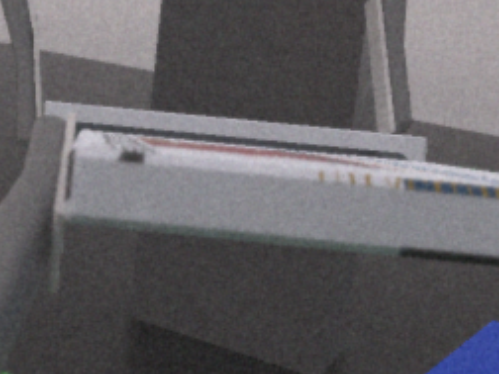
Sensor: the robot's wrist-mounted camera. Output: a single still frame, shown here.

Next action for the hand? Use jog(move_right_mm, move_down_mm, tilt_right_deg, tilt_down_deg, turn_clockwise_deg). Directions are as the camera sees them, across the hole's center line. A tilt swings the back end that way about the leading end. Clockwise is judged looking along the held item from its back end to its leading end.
jog(-3.0, -0.8, 0, 0, 0)
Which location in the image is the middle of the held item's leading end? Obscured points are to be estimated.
[253, 164]
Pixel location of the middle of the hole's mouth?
[231, 158]
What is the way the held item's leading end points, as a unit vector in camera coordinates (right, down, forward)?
[0.03, 0.10, 0.99]
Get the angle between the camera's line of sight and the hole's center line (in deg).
8
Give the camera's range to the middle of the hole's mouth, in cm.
20.0 cm
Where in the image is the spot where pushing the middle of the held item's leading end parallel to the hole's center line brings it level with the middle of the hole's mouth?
[247, 163]
